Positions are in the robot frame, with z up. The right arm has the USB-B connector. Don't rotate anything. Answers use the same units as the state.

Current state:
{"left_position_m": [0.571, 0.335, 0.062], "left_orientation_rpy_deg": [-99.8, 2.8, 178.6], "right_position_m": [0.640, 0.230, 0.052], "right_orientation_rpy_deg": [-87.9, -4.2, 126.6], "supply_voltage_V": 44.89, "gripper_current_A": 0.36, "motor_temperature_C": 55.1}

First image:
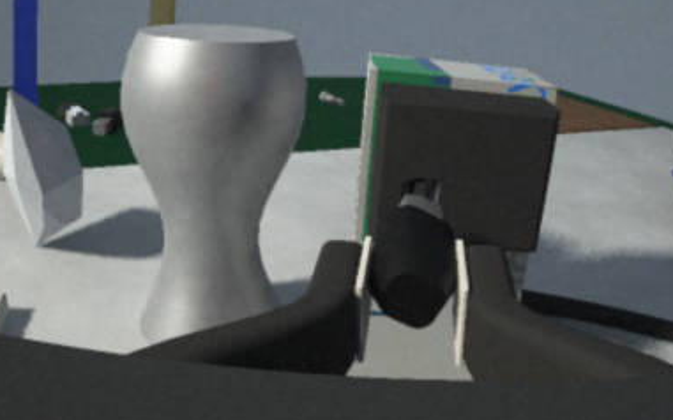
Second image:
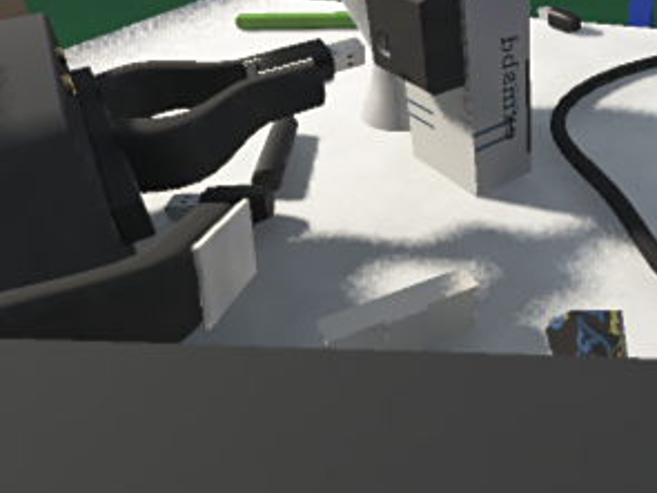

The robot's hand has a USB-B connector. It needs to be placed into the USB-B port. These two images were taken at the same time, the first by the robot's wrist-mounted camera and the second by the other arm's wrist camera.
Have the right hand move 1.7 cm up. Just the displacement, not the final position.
[0.000, 0.000, 0.017]
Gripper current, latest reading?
0.36 A
